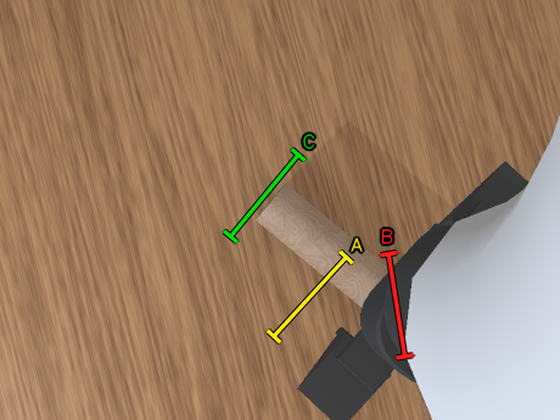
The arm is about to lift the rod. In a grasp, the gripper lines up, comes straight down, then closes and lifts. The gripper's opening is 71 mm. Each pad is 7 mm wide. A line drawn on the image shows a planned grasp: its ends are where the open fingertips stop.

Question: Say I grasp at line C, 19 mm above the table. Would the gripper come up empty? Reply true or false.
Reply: true
